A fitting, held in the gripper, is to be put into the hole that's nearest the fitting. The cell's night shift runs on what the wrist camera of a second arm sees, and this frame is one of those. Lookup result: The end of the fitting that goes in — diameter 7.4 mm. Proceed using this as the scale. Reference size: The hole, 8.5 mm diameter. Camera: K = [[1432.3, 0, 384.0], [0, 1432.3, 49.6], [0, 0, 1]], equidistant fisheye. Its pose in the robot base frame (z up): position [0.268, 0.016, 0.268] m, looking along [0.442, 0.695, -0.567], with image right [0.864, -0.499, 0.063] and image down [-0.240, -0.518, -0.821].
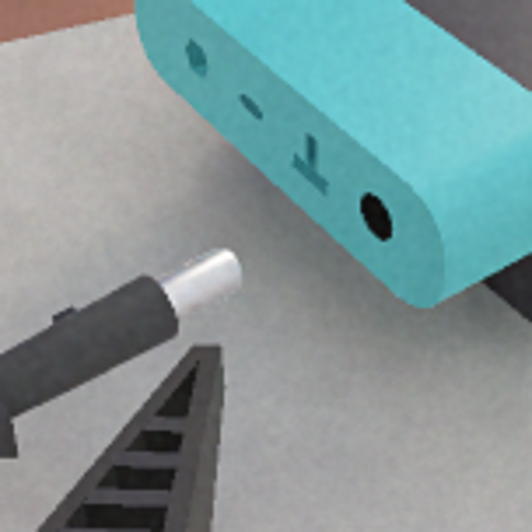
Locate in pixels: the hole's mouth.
(376, 217)

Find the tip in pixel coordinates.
(230, 267)

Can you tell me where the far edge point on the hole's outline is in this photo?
(364, 222)

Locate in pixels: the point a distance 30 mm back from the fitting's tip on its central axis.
(67, 354)

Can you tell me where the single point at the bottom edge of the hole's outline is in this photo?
(387, 240)

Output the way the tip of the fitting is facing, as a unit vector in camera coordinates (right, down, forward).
[0.73, -0.35, 0.59]

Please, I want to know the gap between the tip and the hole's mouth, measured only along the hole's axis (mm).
27 mm

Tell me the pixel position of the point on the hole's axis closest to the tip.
(237, 283)

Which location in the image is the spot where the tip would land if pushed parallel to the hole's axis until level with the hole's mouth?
(370, 201)

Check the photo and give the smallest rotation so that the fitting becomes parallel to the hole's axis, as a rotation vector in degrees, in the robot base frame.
[0, 0, -4]

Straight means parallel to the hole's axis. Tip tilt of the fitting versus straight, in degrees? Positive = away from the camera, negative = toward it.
+3°

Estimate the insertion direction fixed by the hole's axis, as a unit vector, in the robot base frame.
[0.99, 0.15, 0.00]

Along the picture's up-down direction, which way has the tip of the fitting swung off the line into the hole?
Upward

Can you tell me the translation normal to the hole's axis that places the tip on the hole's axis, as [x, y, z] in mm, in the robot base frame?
[0.3, -1.7, -2.1]

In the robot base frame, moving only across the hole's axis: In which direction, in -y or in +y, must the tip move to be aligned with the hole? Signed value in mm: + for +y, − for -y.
-2

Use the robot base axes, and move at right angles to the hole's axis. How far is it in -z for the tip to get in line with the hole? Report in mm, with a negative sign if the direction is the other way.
2

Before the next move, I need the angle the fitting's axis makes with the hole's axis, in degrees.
4°
